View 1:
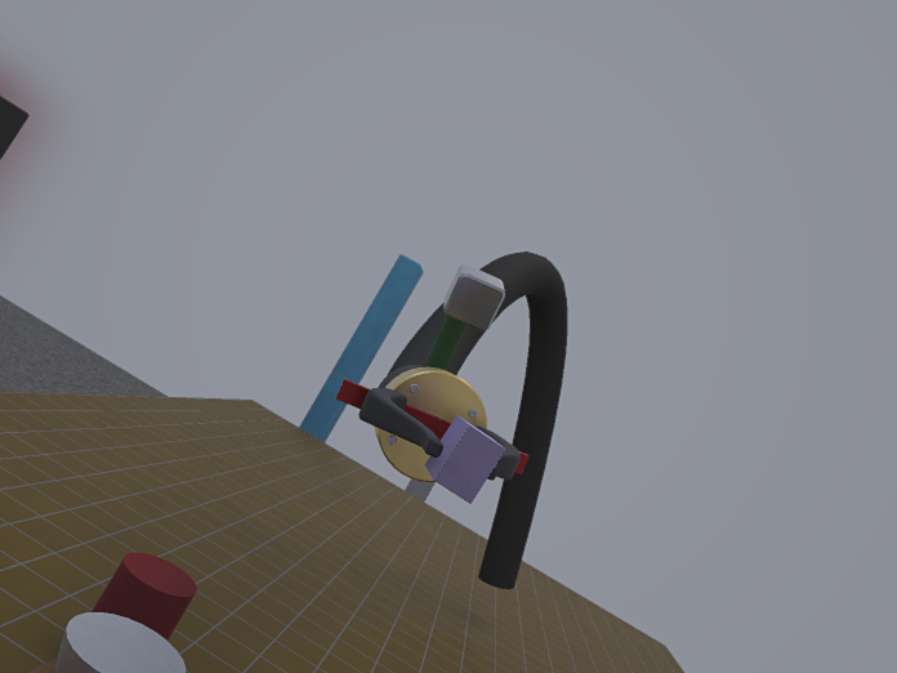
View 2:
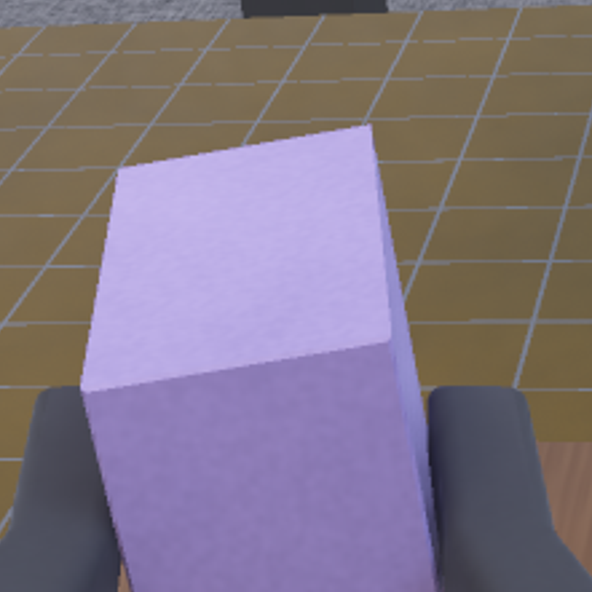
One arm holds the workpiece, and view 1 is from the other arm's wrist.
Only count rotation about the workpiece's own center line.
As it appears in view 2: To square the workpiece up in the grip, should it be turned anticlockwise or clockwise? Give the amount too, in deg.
clockwise, 10.6°

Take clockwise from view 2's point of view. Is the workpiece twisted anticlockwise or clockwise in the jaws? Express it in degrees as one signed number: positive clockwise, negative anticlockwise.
-10.6

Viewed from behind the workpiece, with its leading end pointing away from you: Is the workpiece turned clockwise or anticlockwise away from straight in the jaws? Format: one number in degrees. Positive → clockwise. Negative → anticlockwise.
-10.6
